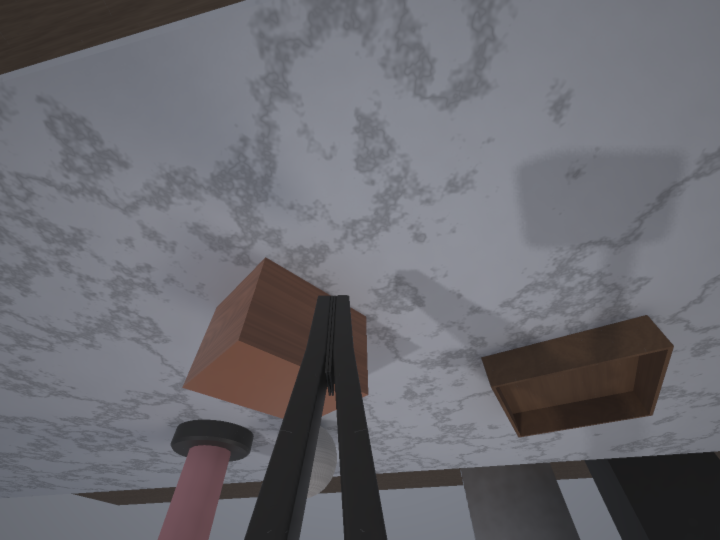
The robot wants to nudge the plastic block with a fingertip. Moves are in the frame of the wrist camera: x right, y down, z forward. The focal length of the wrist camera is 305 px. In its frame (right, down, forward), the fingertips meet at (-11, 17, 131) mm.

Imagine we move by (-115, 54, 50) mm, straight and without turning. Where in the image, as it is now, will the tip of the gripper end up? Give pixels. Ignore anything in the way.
(148, 388)

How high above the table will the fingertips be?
51 mm

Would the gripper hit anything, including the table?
Yes
